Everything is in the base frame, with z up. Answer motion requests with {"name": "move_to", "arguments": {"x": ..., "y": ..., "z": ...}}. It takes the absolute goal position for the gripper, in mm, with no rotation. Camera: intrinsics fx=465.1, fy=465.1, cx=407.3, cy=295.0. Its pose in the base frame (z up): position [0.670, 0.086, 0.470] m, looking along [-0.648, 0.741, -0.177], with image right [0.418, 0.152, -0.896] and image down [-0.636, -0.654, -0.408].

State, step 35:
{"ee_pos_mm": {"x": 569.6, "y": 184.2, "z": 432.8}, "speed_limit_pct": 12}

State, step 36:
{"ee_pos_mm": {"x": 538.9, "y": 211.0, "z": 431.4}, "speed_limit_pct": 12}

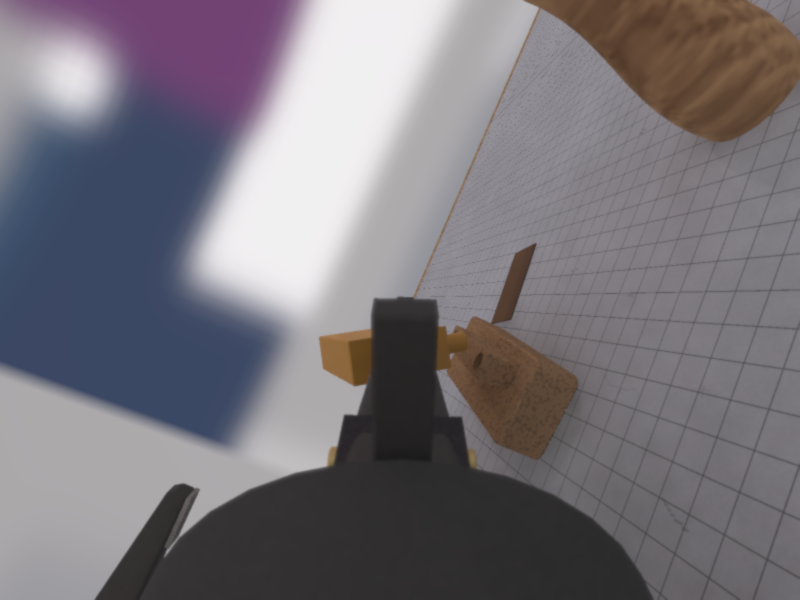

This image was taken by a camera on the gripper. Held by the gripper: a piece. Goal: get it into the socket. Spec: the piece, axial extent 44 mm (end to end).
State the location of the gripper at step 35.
{"x": 569.6, "y": 184.2, "z": 432.8}

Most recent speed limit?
12%
